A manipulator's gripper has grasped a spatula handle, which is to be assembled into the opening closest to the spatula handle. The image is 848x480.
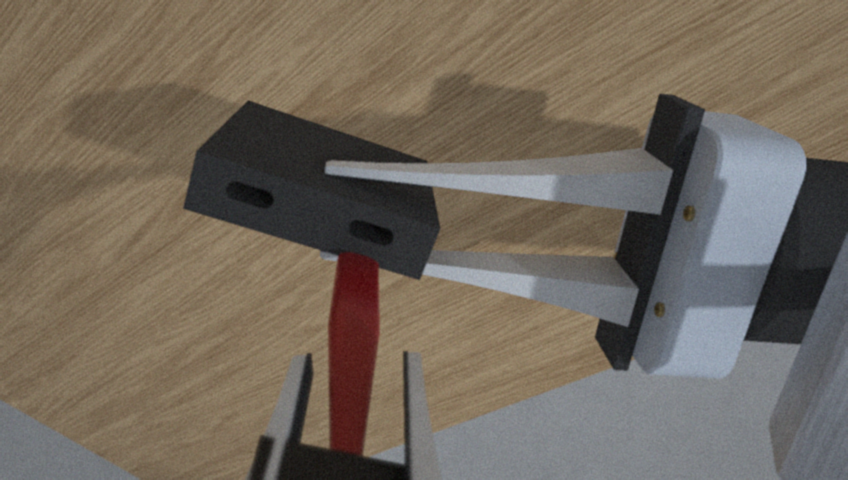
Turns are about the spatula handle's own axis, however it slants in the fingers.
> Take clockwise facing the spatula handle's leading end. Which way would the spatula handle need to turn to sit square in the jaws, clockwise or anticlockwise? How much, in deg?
18° clockwise
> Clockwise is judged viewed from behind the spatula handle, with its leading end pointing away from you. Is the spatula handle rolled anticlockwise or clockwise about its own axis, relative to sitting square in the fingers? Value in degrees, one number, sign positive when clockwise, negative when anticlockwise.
18
